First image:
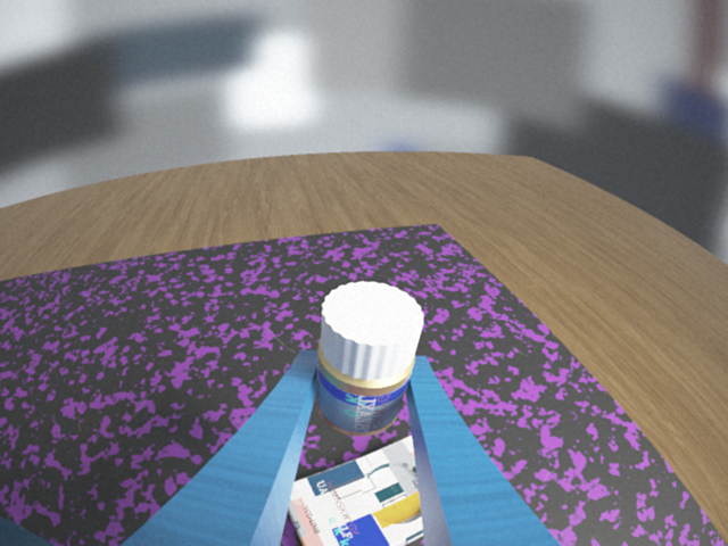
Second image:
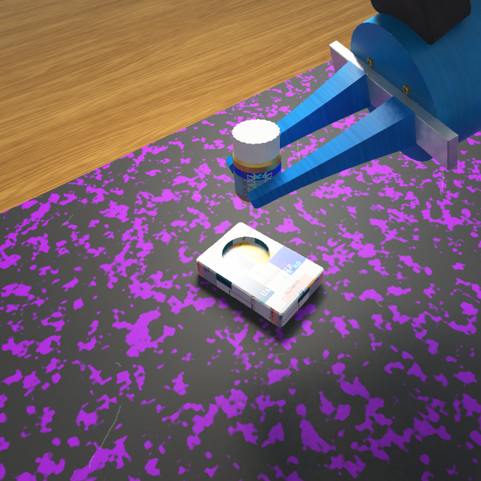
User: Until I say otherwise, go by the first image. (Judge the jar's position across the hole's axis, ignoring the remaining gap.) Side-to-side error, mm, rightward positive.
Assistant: -21.4 mm

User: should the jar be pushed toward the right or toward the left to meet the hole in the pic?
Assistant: toward the right

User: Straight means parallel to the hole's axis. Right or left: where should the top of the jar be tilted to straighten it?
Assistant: left

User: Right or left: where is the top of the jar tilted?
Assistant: right
